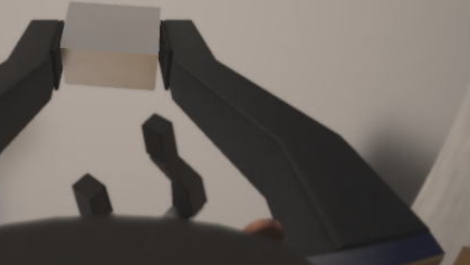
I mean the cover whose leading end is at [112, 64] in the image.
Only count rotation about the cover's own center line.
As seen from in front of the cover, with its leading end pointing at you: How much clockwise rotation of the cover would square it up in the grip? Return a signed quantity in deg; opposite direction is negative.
6
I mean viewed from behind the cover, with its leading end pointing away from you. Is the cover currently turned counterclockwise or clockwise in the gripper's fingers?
clockwise
